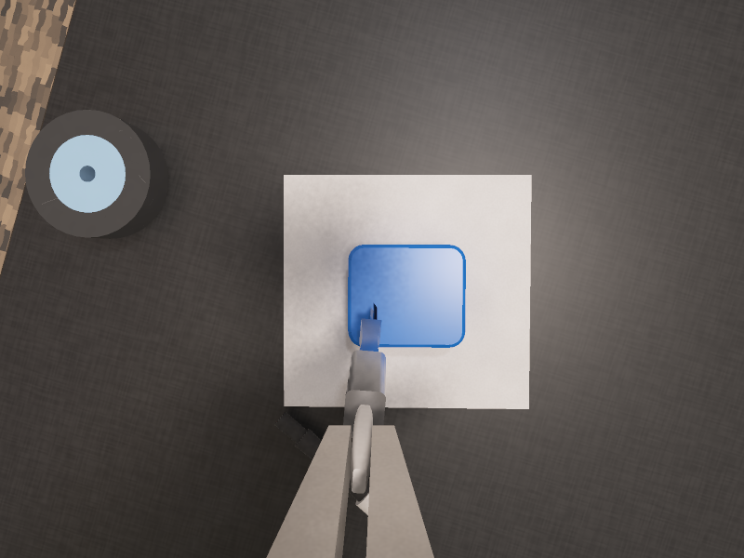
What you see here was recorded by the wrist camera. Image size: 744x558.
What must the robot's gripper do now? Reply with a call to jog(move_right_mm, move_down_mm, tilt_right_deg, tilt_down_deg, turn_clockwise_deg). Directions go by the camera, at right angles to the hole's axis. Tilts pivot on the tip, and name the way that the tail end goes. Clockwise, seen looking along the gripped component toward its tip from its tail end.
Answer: jog(1.3, -0.7, -2, -13, -5)

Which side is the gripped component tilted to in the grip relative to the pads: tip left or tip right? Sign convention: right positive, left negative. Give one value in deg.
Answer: 0
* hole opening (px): (375, 313)
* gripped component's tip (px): (371, 316)
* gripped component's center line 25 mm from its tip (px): (369, 342)
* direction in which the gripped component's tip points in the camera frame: [0.00, -0.25, 0.97]
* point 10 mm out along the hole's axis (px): (373, 317)

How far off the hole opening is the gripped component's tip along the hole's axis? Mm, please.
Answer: Hard to tell from nearly end-on: probably 0 to 9 mm. A side view would help.
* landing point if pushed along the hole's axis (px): (371, 315)
